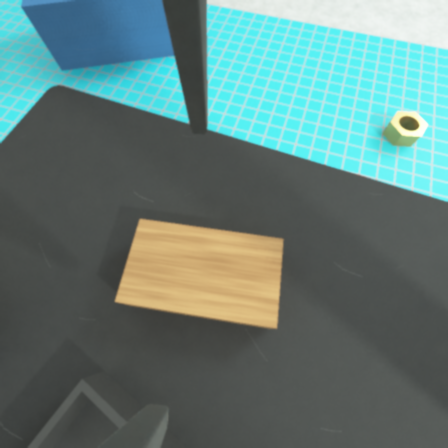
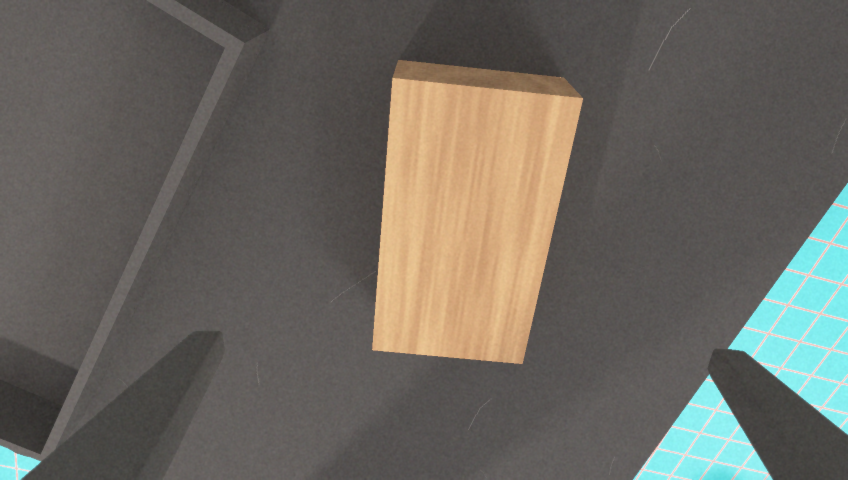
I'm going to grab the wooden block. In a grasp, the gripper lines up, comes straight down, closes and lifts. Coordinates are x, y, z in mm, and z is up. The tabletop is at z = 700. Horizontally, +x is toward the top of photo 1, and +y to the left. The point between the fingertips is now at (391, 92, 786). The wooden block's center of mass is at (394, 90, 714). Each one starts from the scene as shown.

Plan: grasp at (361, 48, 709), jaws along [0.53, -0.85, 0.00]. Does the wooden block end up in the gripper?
No.

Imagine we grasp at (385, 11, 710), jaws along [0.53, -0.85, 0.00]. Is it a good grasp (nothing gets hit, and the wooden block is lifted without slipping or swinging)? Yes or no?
No

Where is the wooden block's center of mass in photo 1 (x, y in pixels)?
(204, 273)

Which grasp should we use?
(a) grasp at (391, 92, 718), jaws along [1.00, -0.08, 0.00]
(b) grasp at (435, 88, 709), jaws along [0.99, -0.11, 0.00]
(a)

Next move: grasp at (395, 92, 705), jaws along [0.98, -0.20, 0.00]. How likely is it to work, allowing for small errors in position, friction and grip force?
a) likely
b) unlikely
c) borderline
a

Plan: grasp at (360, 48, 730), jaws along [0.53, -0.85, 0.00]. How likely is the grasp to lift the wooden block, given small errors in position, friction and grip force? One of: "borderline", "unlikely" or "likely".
unlikely

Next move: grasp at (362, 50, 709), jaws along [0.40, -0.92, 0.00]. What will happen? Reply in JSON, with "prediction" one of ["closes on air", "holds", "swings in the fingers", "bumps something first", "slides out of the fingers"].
{"prediction": "slides out of the fingers"}

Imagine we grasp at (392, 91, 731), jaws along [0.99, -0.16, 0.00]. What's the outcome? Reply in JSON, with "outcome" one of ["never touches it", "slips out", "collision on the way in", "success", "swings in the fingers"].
{"outcome": "never touches it"}

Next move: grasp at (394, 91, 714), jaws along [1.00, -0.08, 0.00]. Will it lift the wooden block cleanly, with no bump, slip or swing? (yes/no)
yes

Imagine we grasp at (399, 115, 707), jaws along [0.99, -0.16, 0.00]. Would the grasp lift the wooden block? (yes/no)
yes

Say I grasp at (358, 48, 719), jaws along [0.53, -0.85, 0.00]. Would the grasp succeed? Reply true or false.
false

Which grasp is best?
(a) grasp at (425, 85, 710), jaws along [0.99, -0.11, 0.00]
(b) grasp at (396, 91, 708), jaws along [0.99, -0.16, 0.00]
(b)
